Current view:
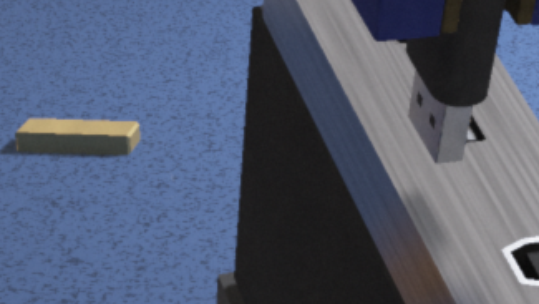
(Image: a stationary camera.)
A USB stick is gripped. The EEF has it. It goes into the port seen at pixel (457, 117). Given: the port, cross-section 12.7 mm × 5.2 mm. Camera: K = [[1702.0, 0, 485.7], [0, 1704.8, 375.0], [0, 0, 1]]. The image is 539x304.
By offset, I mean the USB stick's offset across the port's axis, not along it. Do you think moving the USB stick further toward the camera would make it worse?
Yes

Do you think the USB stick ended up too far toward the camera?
Yes

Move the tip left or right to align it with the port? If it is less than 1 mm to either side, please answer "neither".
right

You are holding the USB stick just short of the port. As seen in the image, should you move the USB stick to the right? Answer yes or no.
Yes
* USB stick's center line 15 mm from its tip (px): (448,56)
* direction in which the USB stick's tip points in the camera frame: [-0.15, 0.70, 0.70]
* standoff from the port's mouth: 7.7 mm
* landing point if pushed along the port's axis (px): (428,178)
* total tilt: 0.0°
